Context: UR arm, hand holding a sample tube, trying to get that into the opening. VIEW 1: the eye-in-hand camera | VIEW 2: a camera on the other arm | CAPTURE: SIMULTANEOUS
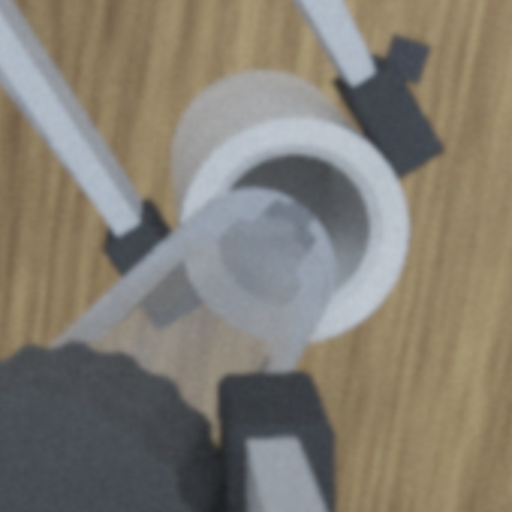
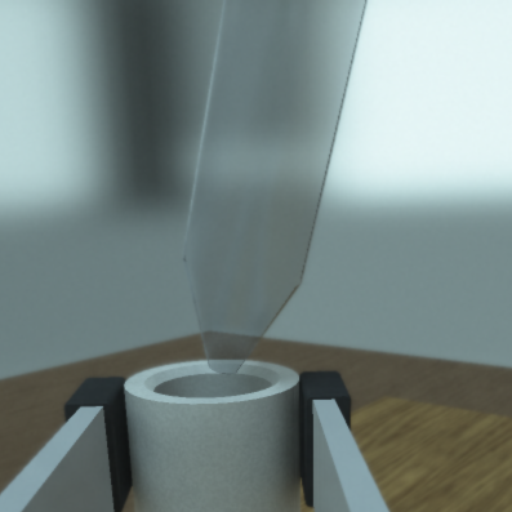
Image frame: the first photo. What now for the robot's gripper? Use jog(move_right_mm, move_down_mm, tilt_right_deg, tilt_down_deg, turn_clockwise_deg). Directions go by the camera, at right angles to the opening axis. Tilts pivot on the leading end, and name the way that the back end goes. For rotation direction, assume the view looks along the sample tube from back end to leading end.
jog(2.9, 0.0, 15, -1, 0)

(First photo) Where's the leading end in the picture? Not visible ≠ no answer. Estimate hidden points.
(279, 237)

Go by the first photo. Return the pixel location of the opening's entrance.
(294, 233)

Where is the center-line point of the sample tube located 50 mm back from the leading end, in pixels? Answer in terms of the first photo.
(219, 314)

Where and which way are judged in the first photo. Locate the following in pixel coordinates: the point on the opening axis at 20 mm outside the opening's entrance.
(306, 259)

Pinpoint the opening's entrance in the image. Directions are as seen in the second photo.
(213, 379)

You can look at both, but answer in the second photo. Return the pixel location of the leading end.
(222, 368)

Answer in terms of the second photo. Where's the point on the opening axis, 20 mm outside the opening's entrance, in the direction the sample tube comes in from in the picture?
(208, 292)

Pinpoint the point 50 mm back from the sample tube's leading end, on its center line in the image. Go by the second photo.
(268, 141)

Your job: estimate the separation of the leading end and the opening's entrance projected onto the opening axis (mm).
2.8 mm

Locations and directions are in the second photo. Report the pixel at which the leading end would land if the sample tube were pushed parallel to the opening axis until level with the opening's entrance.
(223, 380)

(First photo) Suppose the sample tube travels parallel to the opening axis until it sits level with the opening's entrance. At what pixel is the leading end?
(278, 233)
